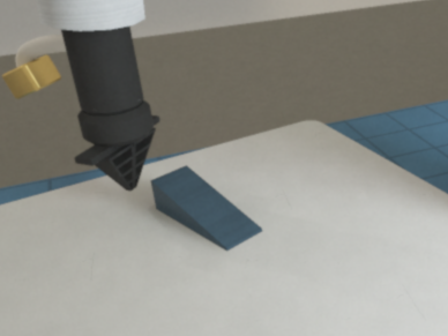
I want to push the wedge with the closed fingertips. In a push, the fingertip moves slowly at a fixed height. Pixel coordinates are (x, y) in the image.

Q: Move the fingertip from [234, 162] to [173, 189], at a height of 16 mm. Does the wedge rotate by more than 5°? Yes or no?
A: Yes
